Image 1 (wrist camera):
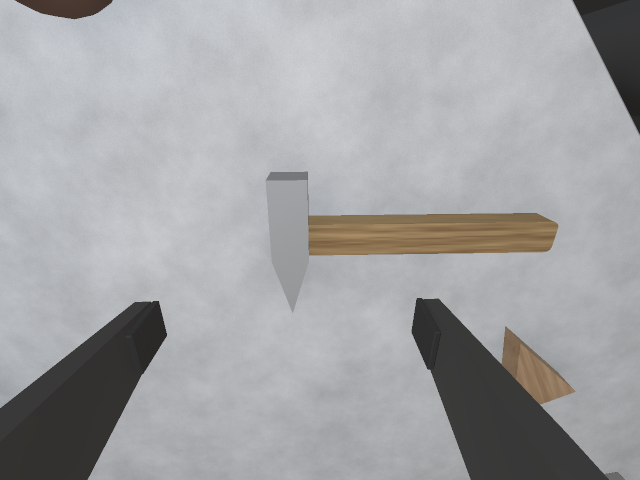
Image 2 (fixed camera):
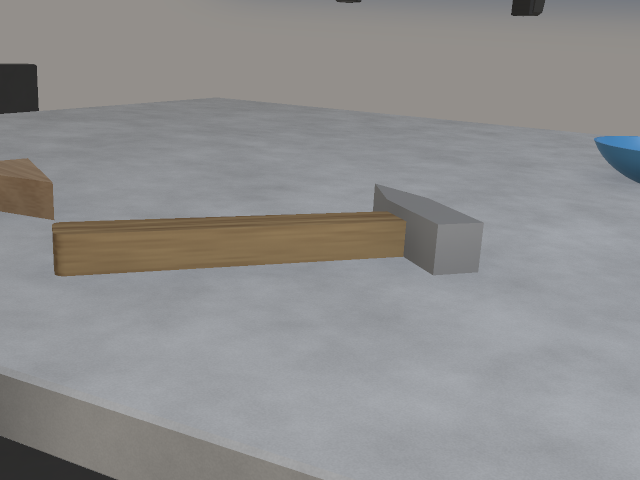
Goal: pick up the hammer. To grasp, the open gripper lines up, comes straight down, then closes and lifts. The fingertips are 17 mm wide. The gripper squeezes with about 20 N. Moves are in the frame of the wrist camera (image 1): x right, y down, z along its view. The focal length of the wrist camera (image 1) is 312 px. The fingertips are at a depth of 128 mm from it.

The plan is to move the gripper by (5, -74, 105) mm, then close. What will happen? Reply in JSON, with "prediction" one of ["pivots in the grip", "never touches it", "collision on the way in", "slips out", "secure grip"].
{"prediction": "pivots in the grip"}

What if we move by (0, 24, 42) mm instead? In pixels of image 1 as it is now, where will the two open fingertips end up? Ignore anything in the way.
(202, 342) and (390, 340)
